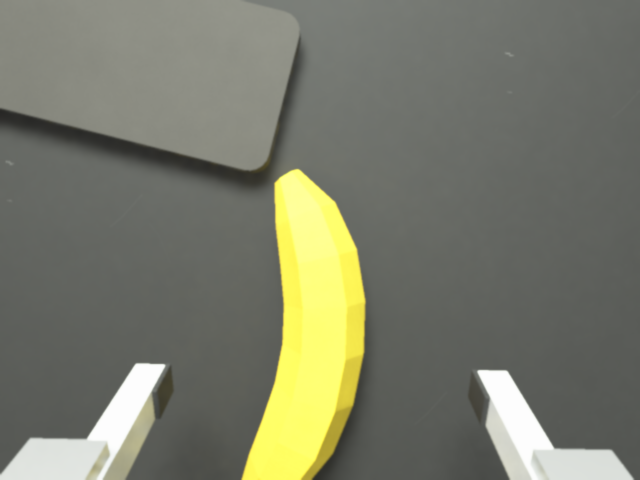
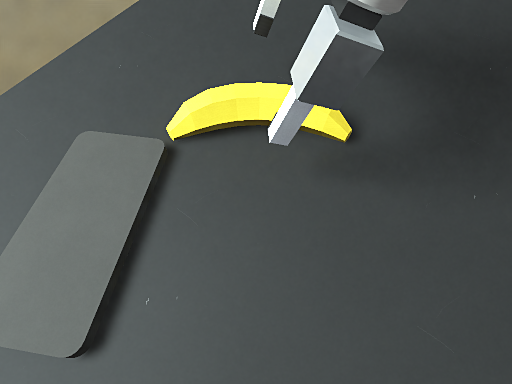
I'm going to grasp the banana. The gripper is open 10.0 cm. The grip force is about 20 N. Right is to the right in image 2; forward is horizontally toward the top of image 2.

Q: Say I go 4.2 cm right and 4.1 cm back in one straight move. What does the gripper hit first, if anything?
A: Nothing
